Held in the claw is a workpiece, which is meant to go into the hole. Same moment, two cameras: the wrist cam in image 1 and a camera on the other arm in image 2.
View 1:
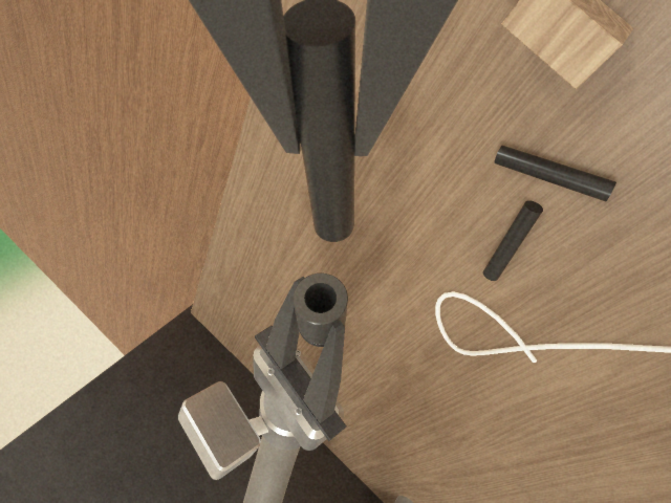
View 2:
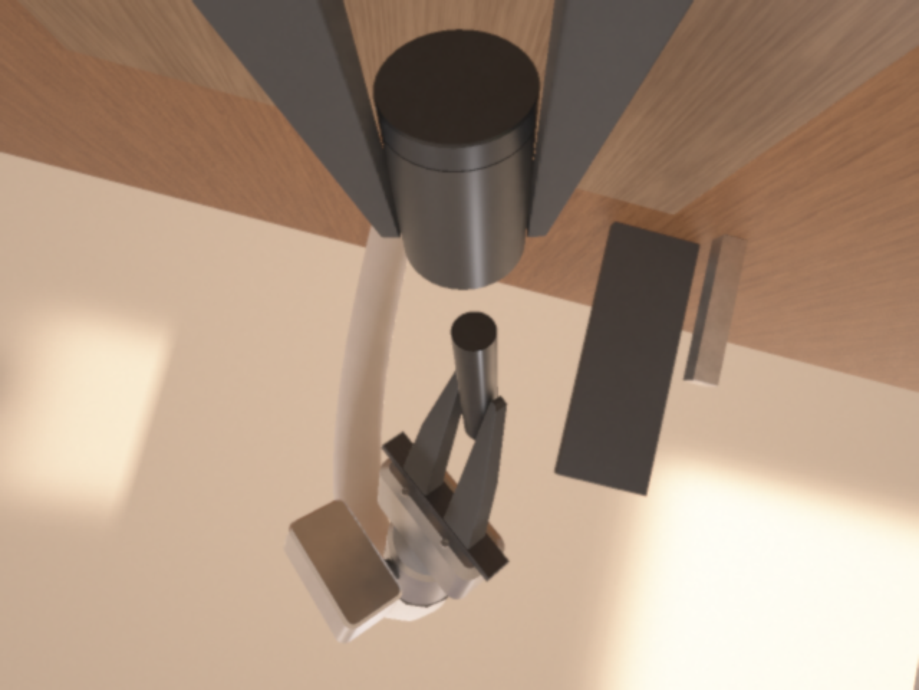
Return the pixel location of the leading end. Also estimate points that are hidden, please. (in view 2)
(473, 331)

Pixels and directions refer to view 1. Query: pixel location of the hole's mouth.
(320, 297)

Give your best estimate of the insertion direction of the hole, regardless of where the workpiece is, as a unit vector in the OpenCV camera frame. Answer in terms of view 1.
[-0.01, 0.46, 0.89]

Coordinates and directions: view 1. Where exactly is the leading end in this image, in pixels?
(334, 224)

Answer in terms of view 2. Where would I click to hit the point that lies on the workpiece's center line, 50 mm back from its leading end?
(478, 397)

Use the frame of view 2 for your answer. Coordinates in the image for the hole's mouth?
(464, 239)

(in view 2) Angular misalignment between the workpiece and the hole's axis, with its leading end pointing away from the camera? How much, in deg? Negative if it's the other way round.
2.6

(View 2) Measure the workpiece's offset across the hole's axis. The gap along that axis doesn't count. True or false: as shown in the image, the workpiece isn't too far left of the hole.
True

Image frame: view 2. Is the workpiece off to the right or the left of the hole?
It's off to the right.

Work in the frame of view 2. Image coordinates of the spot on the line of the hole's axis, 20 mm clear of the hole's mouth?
(467, 288)

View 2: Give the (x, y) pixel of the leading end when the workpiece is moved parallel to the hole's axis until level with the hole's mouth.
(469, 208)

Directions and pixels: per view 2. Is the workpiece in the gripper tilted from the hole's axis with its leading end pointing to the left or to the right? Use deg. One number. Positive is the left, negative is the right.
1.0

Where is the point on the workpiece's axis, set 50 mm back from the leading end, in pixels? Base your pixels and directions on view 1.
(326, 125)

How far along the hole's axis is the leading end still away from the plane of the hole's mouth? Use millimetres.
57.7 mm

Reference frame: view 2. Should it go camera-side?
Yes.

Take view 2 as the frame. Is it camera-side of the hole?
No.

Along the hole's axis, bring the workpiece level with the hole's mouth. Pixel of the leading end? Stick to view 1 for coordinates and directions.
(332, 286)

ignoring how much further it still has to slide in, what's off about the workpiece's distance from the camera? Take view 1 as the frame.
it's too far
